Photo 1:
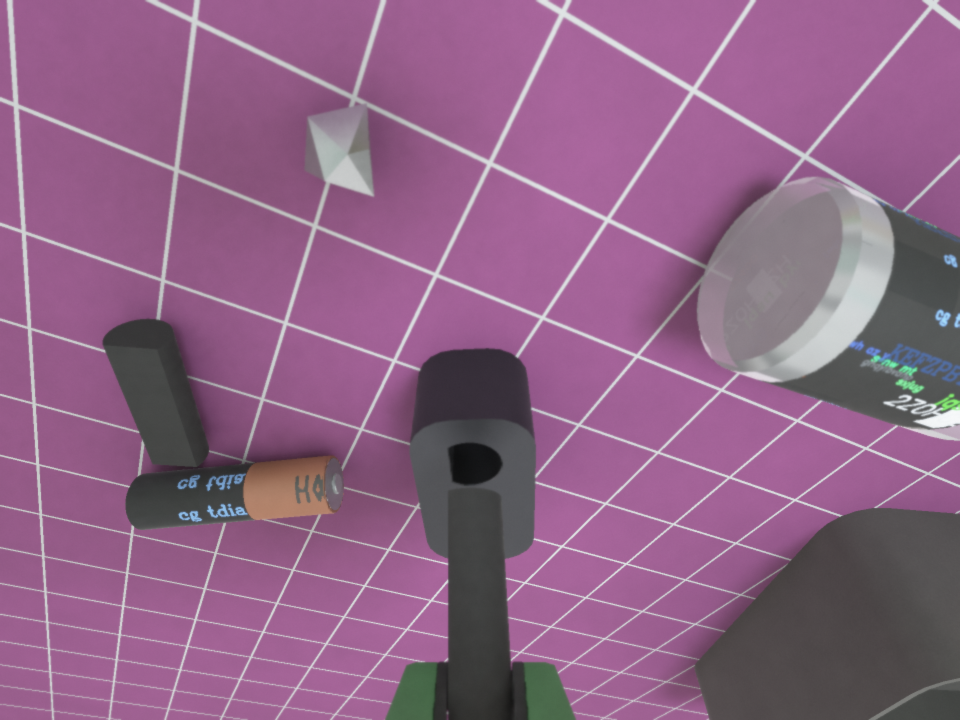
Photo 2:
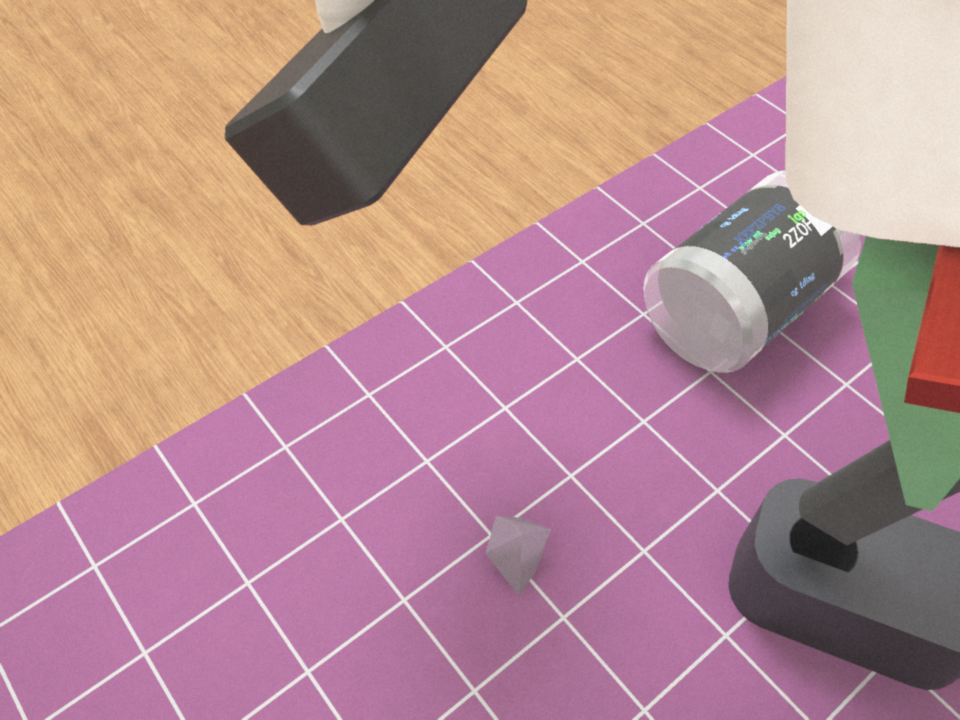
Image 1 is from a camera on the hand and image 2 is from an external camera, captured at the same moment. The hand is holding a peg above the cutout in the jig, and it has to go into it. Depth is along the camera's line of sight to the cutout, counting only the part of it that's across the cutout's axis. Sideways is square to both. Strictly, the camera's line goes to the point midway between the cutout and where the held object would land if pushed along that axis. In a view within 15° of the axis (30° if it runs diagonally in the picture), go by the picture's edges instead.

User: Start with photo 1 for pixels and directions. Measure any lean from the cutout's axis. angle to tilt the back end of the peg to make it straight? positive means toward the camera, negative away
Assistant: +17°
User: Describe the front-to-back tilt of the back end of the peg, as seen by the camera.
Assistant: Leaning away from the camera
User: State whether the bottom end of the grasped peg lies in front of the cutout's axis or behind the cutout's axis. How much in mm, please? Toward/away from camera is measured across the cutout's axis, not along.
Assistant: 3.5 mm in front
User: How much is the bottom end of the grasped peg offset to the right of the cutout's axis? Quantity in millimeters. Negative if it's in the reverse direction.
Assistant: -0.3
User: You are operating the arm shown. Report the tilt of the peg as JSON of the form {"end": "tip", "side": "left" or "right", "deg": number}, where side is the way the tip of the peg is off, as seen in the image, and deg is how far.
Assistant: {"end": "tip", "side": "left", "deg": 2}
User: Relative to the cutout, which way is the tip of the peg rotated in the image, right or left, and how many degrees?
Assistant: Left, 2 degrees
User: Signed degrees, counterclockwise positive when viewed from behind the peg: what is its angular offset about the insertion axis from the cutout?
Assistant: -3
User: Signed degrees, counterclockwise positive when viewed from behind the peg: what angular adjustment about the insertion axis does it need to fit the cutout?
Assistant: +3
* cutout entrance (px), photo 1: (469, 465)
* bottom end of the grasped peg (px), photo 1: (468, 499)
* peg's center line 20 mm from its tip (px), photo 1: (470, 589)
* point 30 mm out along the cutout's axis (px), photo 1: (468, 573)
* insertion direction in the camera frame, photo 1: [-0.01, -0.63, 0.78]
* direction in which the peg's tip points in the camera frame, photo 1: [-0.03, -0.83, 0.56]
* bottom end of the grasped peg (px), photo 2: (827, 516)
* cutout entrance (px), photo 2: (824, 544)
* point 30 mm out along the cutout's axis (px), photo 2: (867, 488)
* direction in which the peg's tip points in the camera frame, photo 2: [-0.29, 0.48, 0.83]
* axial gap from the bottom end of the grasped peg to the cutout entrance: 13.4 mm
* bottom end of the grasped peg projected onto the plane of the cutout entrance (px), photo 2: (810, 539)
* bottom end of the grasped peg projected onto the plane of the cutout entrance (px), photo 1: (468, 456)
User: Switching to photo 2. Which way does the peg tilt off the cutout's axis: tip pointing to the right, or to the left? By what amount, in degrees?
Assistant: 16 deg left
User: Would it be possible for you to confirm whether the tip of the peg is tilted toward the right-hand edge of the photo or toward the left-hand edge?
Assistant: It is tilted toward the left-hand edge.
